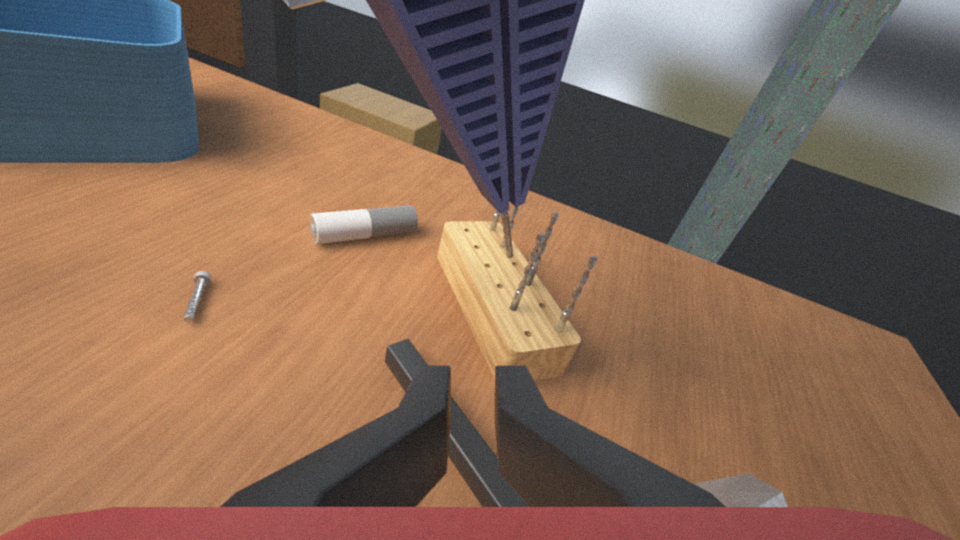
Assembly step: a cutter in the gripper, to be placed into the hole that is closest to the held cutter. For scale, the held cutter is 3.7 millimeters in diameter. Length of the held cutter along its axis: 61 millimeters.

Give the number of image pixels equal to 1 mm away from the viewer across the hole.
1.1
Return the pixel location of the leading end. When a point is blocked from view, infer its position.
x=509, y=256
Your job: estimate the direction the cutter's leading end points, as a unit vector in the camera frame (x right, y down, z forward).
[0.14, 0.71, 0.69]
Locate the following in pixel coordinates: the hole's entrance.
x=499, y=285
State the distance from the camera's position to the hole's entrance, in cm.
23.4 cm
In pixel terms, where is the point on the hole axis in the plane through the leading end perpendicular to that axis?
x=509, y=256
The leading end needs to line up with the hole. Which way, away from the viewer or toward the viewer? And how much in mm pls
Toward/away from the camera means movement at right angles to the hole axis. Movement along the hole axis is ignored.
Toward, 1 mm
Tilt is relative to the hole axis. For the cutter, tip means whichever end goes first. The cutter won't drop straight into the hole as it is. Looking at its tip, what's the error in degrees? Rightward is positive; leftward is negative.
+18°
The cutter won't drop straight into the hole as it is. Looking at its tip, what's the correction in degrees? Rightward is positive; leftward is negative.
-18°
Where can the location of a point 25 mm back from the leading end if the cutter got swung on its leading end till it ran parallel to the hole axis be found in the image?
x=524, y=214
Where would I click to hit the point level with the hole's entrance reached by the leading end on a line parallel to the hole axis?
x=500, y=285
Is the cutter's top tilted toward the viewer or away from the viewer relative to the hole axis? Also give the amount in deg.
Toward, 12°
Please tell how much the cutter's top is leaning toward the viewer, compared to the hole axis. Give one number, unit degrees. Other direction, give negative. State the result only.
12
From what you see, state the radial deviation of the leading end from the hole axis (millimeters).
1 mm
